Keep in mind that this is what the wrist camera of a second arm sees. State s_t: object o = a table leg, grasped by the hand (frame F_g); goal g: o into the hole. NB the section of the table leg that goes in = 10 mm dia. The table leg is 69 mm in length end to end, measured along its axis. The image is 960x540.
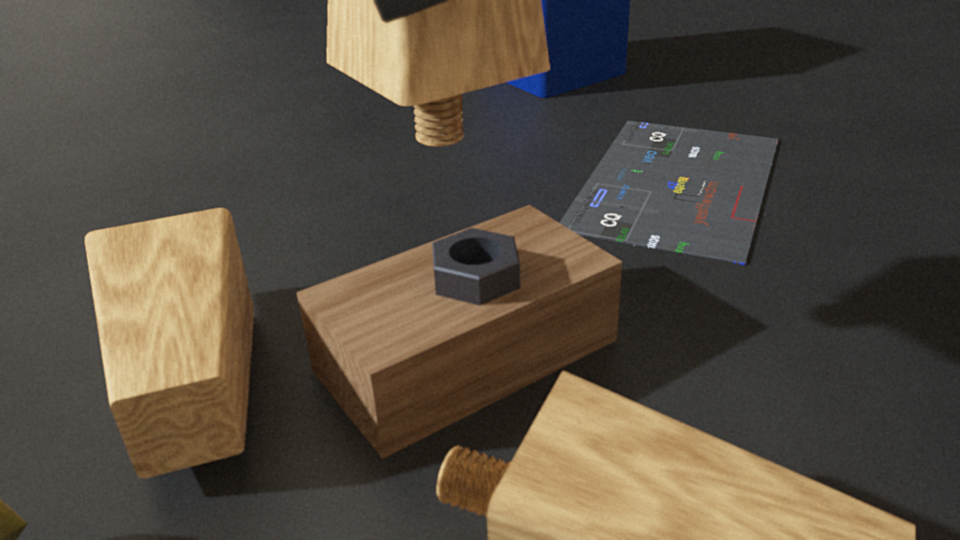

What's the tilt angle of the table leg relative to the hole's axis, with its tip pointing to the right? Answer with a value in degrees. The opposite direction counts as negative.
-1
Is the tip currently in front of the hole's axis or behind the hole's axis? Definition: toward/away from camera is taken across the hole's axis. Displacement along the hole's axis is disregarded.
behind
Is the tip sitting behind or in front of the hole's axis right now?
behind
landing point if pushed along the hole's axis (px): x=447, y=243
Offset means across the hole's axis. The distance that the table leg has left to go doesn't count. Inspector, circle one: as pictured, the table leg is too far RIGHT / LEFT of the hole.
Left
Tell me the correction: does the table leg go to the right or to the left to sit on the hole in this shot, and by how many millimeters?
To the right, 5.9 millimeters
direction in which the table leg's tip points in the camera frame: [0.02, 0.84, 0.54]
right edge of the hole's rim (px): x=501, y=249
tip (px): x=439, y=137
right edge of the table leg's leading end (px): x=463, y=136
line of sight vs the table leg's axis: 67°
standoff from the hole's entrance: 25.1 mm
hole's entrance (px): x=474, y=250
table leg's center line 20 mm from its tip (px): x=434, y=37
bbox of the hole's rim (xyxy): [448, 237, 501, 265]
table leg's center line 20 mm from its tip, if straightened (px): x=432, y=38
